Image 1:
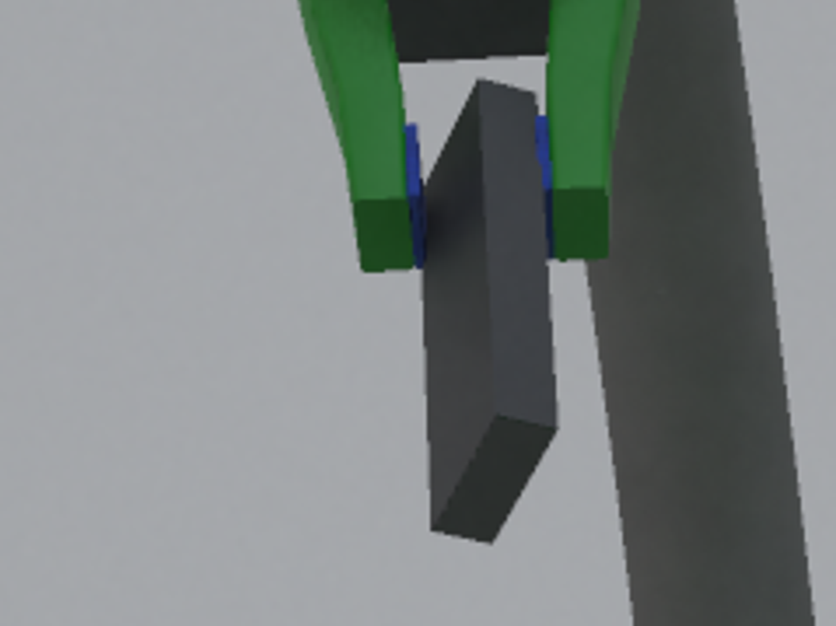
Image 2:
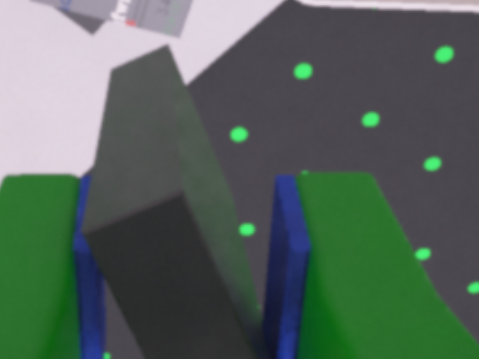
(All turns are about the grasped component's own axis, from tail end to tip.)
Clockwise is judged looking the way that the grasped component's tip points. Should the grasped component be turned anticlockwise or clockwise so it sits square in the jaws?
Clockwise
